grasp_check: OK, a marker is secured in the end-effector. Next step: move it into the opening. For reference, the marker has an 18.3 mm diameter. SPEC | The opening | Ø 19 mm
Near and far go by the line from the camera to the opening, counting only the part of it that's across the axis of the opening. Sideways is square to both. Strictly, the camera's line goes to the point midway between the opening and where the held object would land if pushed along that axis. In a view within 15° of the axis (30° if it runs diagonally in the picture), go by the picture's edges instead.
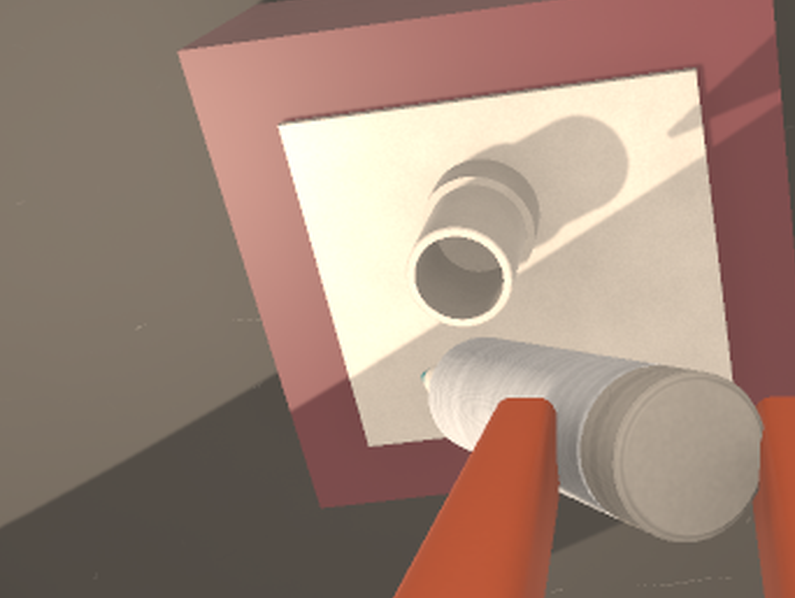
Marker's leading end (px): [426, 376]
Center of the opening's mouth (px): [459, 278]
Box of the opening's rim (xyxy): [414, 236, 503, 319]
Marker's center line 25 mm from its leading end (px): [464, 387]
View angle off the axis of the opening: 24°
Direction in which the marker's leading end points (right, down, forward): [-0.44, -0.09, 0.89]
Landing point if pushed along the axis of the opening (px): [456, 296]
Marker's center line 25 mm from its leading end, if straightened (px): [400, 442]
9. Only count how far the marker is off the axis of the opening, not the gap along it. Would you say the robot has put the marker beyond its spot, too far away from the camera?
Yes
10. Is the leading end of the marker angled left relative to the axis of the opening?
Yes
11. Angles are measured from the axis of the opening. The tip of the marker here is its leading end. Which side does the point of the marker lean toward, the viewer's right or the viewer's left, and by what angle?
The viewer's left, 15°
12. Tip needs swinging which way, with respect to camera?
Toward the camera.
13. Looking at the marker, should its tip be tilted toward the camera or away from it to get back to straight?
toward
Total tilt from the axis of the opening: 33°
